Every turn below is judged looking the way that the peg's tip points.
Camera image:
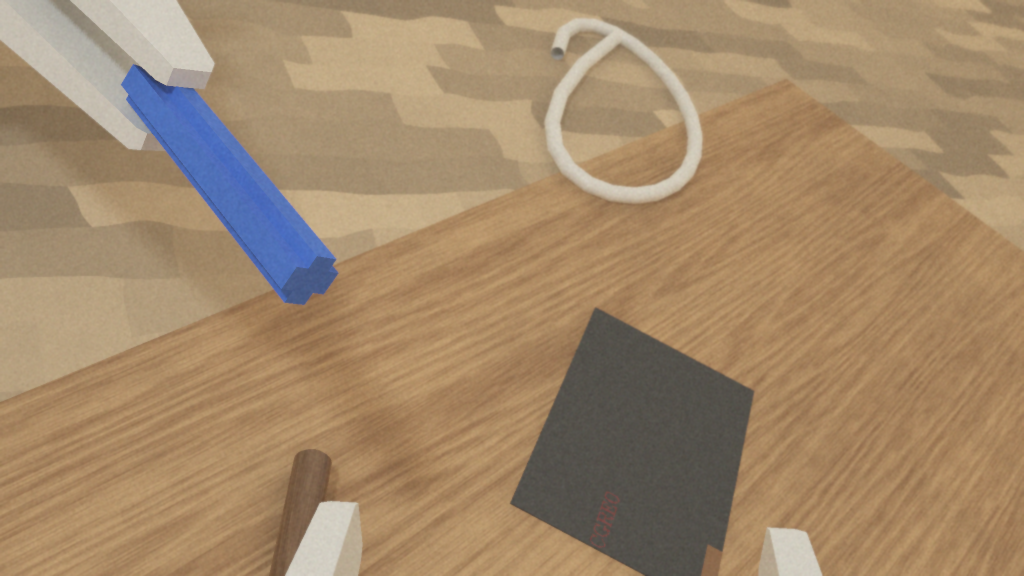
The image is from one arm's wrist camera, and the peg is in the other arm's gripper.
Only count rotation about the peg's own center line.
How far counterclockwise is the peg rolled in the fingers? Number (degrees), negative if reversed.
10
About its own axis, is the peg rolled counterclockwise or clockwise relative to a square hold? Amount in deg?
counterclockwise, 10°
